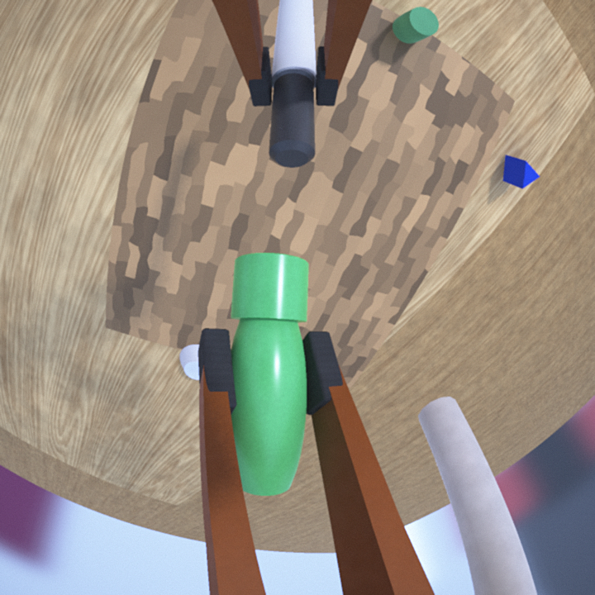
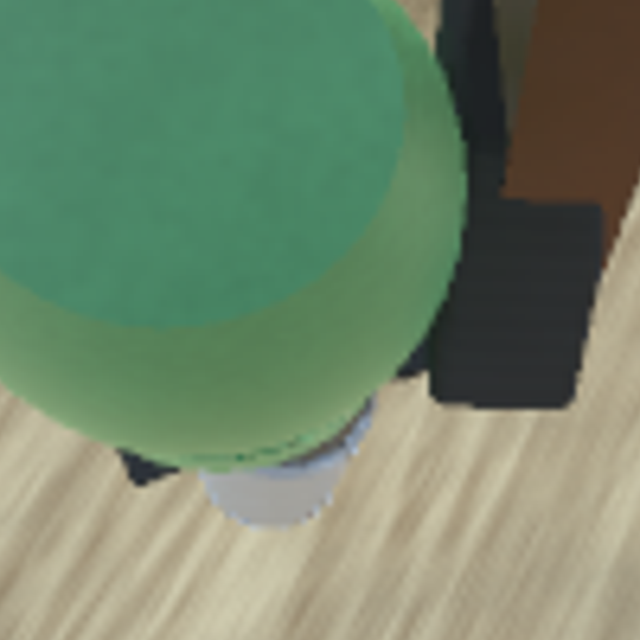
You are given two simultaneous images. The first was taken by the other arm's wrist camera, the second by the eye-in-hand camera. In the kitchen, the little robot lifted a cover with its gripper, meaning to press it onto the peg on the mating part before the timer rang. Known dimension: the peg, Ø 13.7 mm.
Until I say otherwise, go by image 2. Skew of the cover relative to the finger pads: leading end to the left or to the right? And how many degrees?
Right, 1.5°
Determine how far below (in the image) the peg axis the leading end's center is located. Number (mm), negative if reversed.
2.2
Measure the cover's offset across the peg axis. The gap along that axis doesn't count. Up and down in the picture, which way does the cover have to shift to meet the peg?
Up
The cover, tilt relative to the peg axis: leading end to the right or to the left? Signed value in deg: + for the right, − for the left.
0.9
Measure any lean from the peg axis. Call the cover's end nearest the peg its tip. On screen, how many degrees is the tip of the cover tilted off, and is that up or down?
1.7°, up
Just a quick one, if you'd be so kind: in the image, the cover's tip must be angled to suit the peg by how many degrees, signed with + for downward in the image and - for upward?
+1.7°
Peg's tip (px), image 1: (291, 159)
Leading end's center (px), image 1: (271, 262)
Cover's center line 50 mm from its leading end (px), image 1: (264, 453)
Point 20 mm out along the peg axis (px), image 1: (290, 220)
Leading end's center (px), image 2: (219, 305)
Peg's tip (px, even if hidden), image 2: (287, 336)
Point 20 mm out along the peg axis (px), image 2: (293, 296)
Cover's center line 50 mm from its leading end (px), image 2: (177, 156)
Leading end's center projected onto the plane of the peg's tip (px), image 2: (224, 367)
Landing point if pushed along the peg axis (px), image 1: (275, 159)
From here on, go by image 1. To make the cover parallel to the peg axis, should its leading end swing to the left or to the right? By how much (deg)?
Left, 1.5°
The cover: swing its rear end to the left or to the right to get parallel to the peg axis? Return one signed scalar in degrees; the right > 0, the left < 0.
1.5
